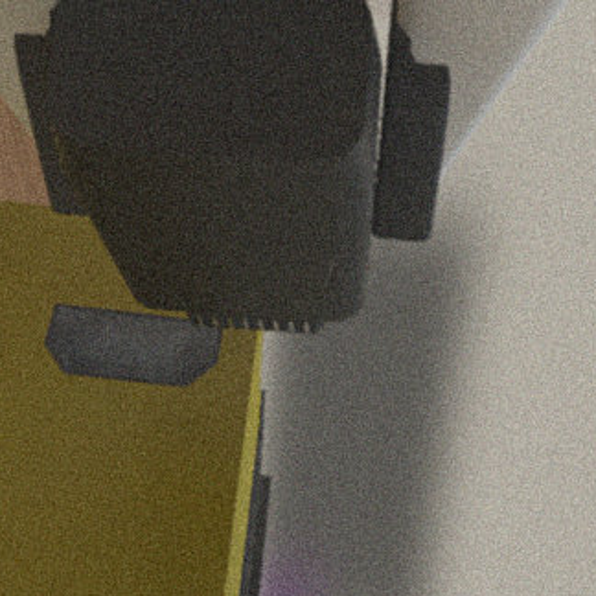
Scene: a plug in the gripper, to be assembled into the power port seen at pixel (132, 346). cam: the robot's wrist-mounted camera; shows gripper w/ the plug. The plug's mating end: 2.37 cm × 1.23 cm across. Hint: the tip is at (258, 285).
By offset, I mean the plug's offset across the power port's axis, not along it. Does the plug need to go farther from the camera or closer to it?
Farther from the camera, by 5.1 mm.
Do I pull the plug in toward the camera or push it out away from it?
Push it out away from the camera, 5.1 mm.
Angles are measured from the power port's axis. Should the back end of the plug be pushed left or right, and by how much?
Right, 9°
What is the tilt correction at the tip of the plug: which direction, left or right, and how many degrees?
Left, 9°
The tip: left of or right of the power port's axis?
Right
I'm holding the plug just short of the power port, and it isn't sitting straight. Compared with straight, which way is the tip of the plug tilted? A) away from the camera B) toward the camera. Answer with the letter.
A
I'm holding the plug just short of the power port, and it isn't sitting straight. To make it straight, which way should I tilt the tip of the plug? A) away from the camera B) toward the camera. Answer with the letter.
B
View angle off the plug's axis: 24 degrees
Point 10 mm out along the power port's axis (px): (126, 290)
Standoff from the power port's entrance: 15.2 mm
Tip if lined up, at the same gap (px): (122, 258)
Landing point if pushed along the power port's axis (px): (255, 371)
